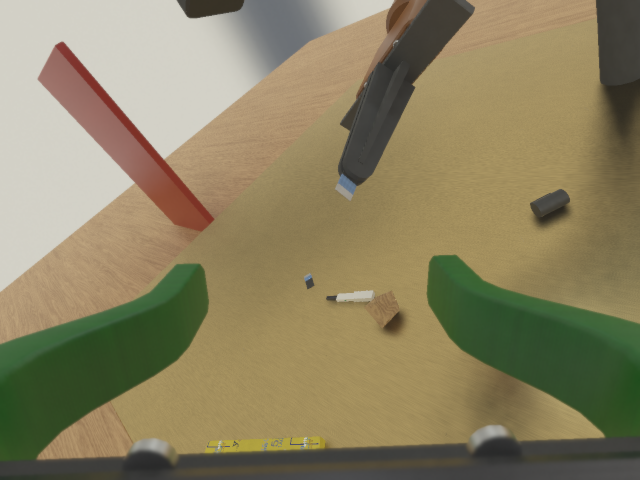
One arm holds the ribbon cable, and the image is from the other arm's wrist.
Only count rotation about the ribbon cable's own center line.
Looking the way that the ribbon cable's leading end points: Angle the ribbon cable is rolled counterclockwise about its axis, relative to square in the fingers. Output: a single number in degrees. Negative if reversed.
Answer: 14
